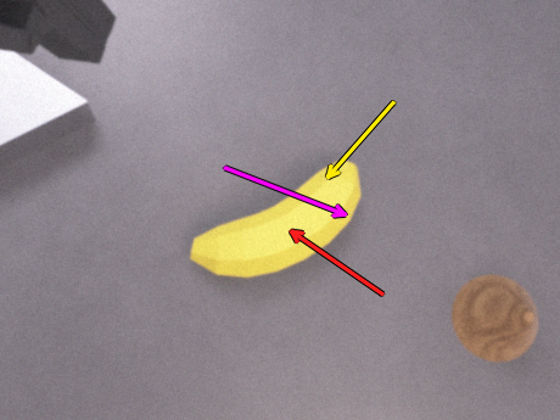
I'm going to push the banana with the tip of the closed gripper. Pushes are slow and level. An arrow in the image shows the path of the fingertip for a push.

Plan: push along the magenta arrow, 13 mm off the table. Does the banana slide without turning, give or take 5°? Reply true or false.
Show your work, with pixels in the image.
The push goes from [225, 167] to [344, 214].
In the image, it goes mostly right.
The center of mass is at [285, 226].
The push's line passes above the center of mass.
Pushing right, above the center of mass, turns it clockwise.
Answer: false
